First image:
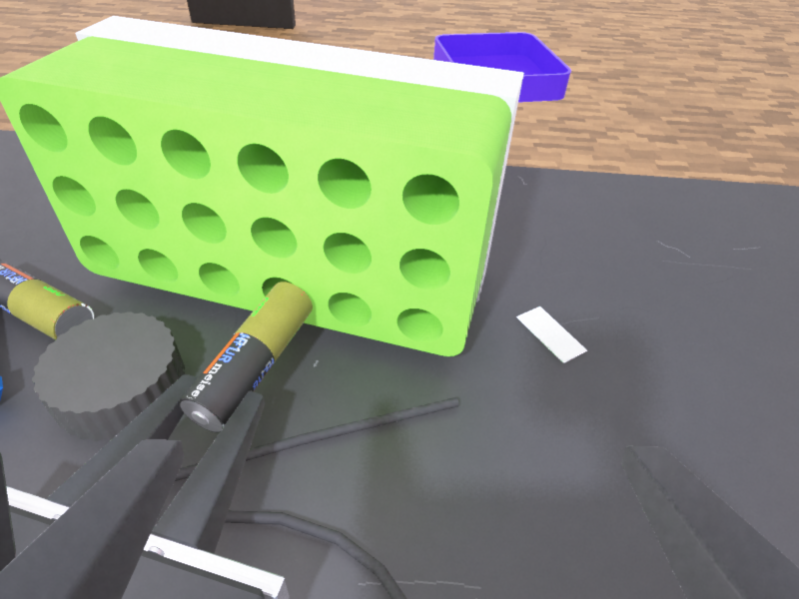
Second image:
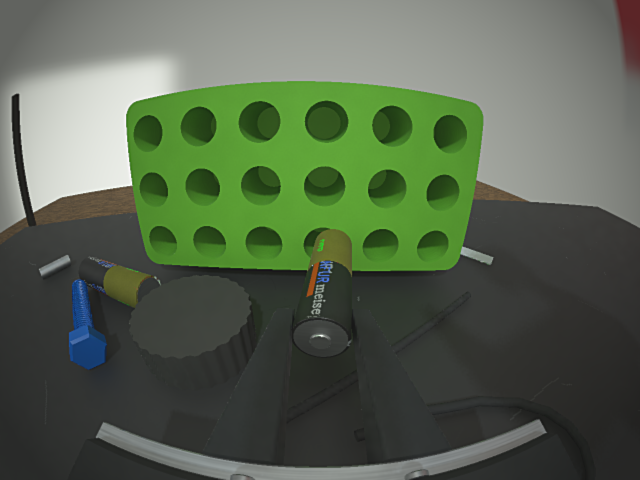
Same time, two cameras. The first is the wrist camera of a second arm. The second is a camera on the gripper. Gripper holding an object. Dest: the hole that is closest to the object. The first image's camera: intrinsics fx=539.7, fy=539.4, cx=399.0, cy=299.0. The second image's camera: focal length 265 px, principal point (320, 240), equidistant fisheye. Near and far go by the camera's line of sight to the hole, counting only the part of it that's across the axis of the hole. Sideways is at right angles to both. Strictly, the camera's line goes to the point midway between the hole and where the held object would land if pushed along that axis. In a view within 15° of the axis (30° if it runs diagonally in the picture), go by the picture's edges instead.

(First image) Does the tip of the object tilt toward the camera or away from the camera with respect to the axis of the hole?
toward
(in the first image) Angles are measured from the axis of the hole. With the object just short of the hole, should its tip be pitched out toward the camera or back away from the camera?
Back away from the camera
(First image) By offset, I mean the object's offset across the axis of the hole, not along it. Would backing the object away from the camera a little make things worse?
No
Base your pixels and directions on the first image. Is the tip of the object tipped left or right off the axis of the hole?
right
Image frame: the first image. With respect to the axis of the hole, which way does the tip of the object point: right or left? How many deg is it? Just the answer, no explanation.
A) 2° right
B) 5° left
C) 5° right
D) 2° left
C
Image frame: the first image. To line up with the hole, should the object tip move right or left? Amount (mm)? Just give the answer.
5.1 mm left
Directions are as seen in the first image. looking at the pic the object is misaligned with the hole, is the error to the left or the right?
to the right
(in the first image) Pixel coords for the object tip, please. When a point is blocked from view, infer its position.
(293, 298)
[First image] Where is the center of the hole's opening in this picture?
(282, 294)
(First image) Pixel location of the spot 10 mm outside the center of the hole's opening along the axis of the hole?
(273, 308)
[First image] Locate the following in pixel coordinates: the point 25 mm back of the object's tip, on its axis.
(264, 335)
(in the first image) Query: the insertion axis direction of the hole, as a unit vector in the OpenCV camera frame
[0.27, -0.66, 0.70]
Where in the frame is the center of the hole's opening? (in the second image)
(322, 245)
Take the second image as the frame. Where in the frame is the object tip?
(333, 245)
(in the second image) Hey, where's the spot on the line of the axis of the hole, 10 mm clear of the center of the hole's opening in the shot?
(323, 253)
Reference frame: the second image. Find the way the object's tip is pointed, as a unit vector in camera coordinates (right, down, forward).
[0.10, -0.44, 0.89]
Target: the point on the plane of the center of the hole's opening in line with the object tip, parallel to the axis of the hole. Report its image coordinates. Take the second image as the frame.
(333, 244)
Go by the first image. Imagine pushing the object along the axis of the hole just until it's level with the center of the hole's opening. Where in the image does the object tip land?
(294, 296)
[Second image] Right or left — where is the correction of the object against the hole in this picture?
Left
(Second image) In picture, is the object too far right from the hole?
Yes
